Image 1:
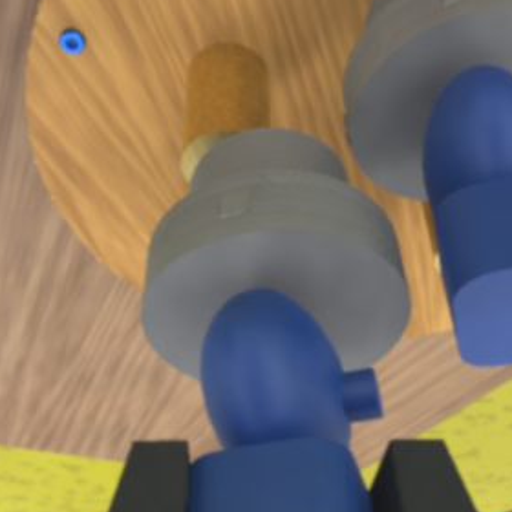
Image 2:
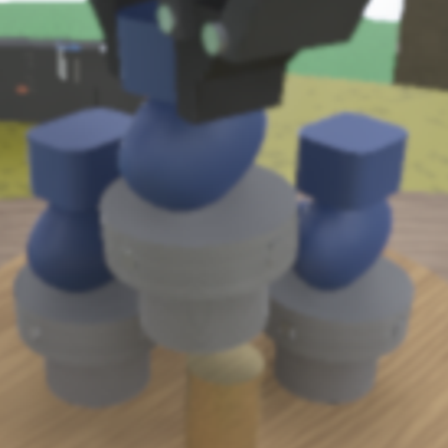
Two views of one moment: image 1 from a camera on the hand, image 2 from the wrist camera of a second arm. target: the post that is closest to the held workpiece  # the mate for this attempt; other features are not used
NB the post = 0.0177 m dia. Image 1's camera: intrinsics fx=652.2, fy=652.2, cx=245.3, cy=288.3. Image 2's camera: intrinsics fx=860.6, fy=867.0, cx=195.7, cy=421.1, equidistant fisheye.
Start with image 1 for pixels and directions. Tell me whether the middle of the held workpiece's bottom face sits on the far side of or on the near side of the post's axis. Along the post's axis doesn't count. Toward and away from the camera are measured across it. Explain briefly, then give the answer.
Image 1: leading end at (268, 191), post at (227, 166)
Image 2: leading end at (204, 316), post at (225, 361)
Let g be the gap along the axis, d the offset away from image 1's camera, and s the offset to the right in image 1
s ≈ 7.6 mm
In image 1 it looks 4.4 mm out along the axis: 0.69 g + 0.72 d - 0.03 s = 4.4
In image 2 it looks -5.3 mm across the axis (right is positive): 0.83 d - 0.56 s = -5.3
Solving: g = 8.0 mm, d = -1.3 mm
=> Near side

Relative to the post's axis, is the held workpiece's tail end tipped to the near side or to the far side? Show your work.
Leading end at (268, 191)
50 mm back along its center line: (282, 444)
If it were straight, that would be at (280, 455)
The difference has a component of 10.0 px to the near side
At about 2.79 px/mm, that's 10.0 / 2.79 = 3.6 mm
Its tail end leans asin(3.6 / 50) = 4° that way, so its leading end points to the far side
=> Near side

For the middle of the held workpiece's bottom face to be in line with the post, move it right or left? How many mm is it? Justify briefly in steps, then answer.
Leading end at (268, 191), post at (227, 166)
Gap along the axis ≈ 8.0 mm
Pushed straight on, it lands at (266, 160)
Its miss has a component of 39.8 px right
Scale that way ≈ 5.25 px/mm
Offset = 39.8 / 5.25 = 7.6 mm
=> Left, 7.6 mm
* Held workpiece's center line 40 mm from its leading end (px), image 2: (197, 153)
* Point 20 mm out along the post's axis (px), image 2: (229, 284)
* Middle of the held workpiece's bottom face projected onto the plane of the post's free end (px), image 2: (202, 345)
